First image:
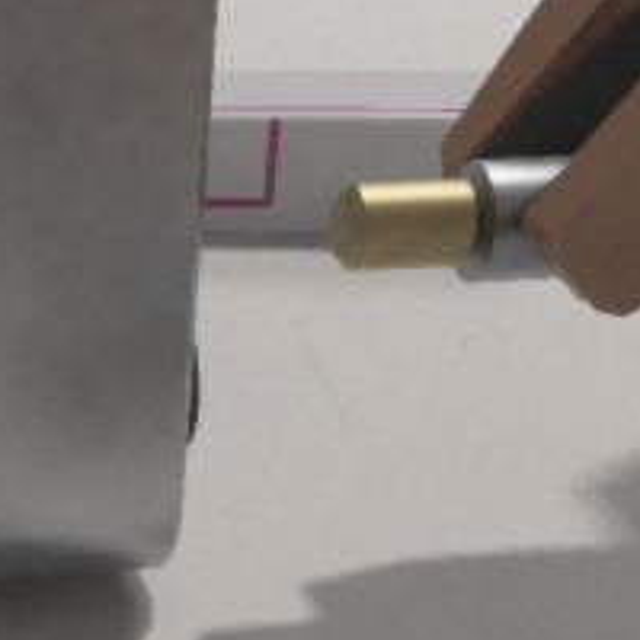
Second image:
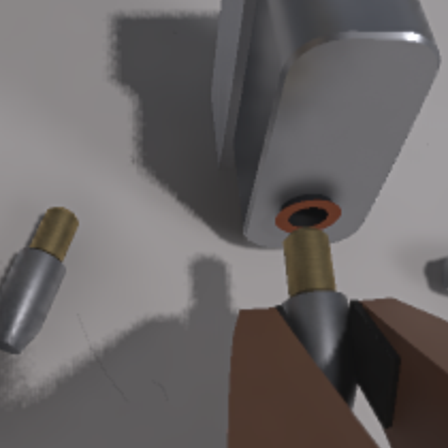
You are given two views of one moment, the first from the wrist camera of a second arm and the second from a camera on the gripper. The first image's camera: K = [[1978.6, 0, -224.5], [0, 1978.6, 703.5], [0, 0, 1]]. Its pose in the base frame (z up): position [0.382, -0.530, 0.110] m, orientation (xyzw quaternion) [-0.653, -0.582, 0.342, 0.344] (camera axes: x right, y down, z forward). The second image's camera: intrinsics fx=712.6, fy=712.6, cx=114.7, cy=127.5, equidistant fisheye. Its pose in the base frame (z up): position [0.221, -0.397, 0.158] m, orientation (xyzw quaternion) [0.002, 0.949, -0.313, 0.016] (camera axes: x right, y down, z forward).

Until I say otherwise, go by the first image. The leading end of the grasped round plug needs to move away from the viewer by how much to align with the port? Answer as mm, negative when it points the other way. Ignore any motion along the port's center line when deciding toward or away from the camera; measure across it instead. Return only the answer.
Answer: 12.6

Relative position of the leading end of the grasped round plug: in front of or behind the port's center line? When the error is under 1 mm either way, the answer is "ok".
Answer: in front
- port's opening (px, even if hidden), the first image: [179, 380]
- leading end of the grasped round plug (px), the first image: [338, 228]
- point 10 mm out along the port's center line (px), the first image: [268, 372]
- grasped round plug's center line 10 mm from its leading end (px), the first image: [433, 223]
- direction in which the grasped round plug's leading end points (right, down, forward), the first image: [-1.00, 0.06, -0.07]
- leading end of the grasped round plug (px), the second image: [304, 234]
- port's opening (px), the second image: [308, 217]
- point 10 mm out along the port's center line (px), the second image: [314, 257]
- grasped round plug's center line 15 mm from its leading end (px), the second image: [314, 308]
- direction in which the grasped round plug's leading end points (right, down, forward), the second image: [0.01, -0.82, 0.57]
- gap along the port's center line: 13.7 mm
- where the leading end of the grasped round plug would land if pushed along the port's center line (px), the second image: [295, 173]
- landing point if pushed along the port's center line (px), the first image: [207, 238]

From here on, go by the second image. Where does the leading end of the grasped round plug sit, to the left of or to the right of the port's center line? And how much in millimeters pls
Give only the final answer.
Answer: left, 1.2 mm
